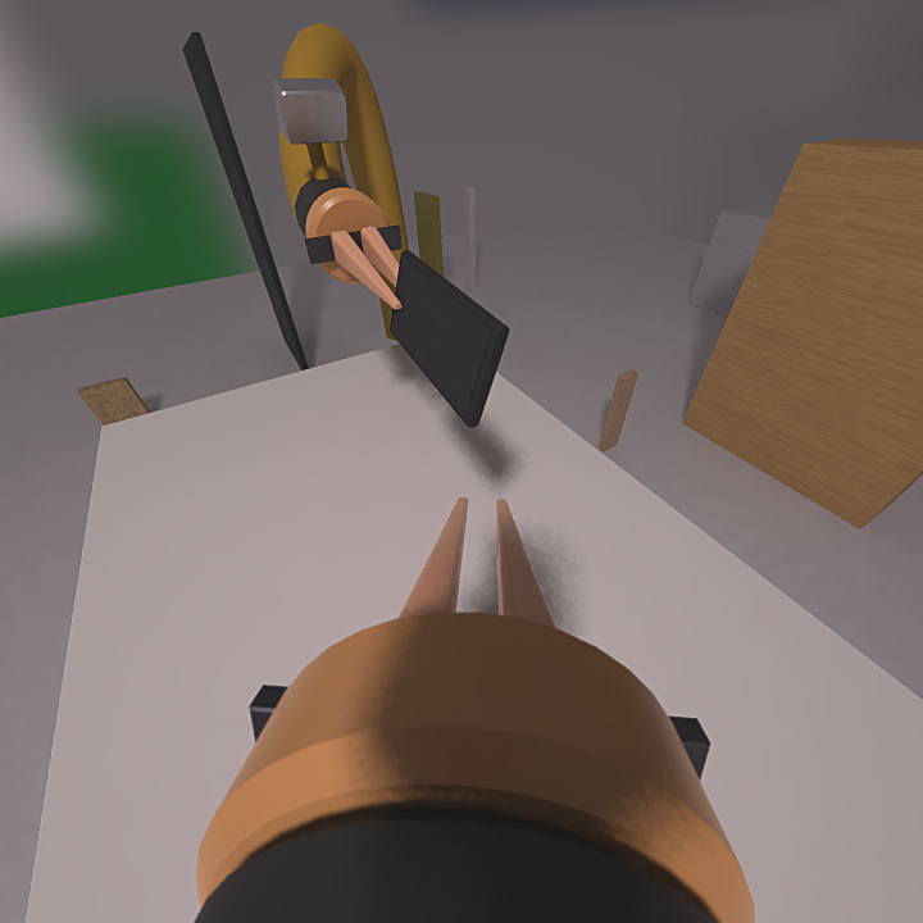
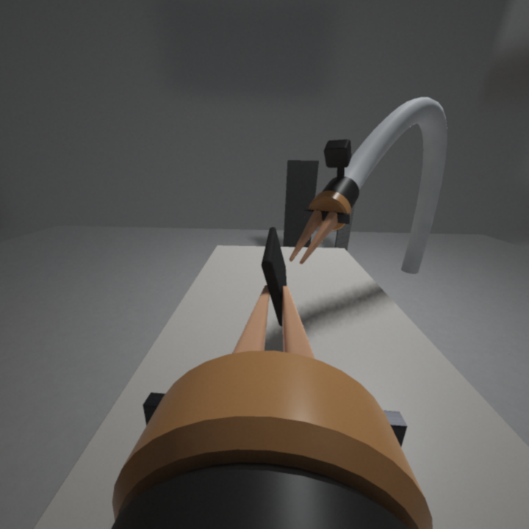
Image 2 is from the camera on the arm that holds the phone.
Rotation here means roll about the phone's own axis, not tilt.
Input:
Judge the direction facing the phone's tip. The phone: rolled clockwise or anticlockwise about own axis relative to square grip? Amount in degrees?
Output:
17° clockwise

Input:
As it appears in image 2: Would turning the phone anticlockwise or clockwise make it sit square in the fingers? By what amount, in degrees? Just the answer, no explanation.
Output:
17° clockwise

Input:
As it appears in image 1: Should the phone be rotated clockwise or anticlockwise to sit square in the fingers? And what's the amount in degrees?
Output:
17° anticlockwise

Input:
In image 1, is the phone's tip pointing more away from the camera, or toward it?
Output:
Toward
